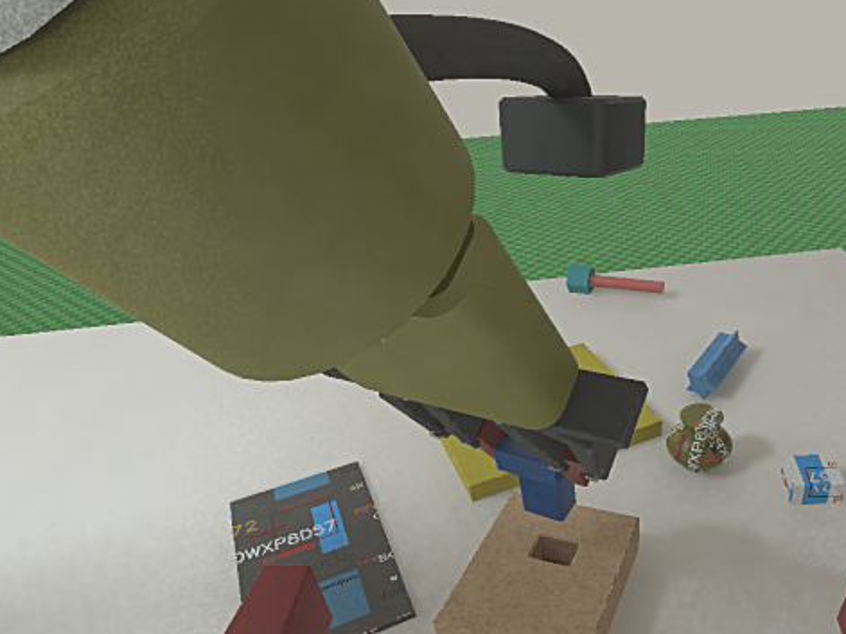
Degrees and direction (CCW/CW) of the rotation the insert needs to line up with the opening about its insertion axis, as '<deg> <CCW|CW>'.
7.7 CCW
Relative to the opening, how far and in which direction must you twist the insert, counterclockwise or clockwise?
Twist it 7.7° counterclockwise.
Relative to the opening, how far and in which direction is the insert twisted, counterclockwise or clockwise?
It's twisted 7.7° clockwise.
